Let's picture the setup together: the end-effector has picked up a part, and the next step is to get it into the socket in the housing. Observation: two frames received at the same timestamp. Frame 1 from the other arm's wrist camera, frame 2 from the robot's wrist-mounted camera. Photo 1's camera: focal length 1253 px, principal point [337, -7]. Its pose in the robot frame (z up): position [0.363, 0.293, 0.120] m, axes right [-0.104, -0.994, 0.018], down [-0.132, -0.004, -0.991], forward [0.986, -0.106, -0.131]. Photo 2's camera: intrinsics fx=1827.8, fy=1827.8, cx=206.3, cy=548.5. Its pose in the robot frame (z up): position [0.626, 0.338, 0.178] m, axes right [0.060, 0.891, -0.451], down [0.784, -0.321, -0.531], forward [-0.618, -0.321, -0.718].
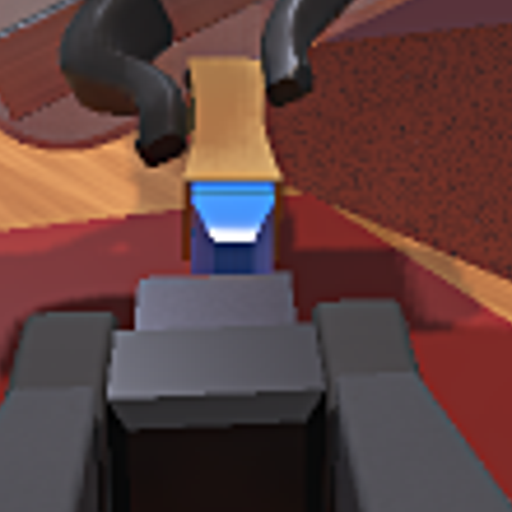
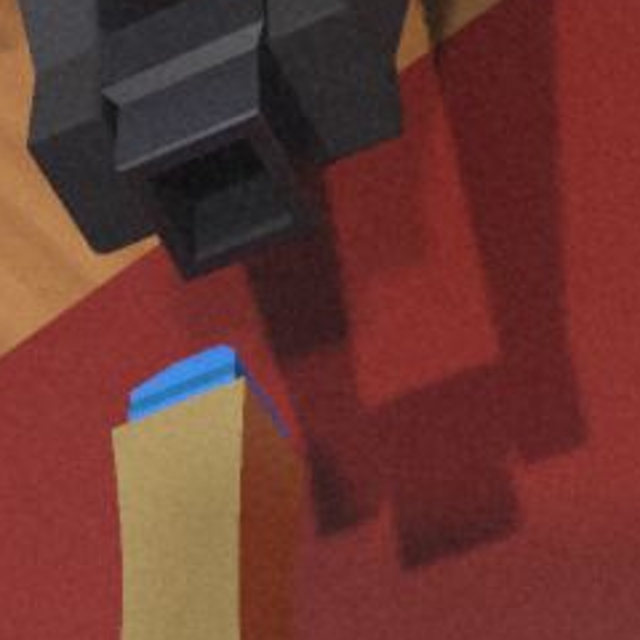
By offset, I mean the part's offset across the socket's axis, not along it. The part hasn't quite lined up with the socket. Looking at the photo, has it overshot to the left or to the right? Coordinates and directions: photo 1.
It has overshot to the right.

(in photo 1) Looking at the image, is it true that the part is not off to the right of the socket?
No

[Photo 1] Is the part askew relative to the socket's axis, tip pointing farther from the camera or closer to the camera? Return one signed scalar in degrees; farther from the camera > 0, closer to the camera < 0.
1

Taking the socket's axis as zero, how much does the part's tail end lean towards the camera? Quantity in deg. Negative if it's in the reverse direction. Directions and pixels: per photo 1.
1

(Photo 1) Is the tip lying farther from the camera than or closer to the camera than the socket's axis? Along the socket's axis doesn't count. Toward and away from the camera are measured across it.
farther

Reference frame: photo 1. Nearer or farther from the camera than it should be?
farther

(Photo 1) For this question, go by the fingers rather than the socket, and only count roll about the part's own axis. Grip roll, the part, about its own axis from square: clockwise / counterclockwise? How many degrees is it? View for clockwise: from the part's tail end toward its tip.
28 deg counterclockwise

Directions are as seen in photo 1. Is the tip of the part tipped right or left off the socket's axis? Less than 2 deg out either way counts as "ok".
ok
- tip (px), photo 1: [233, 257]
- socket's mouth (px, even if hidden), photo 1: [215, 340]
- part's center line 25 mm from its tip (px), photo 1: [229, 174]
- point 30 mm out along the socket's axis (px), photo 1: [214, 216]
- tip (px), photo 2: [210, 373]
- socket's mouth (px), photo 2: [220, 201]
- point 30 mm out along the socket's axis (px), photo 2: [222, 399]
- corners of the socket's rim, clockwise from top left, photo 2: [145, 179], [247, 136], [294, 222], [195, 262]
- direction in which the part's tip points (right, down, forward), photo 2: [0.01, -0.70, 0.71]
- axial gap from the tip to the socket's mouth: 22.8 mm
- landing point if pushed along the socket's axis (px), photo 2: [209, 226]
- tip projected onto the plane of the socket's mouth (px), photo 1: [238, 358]
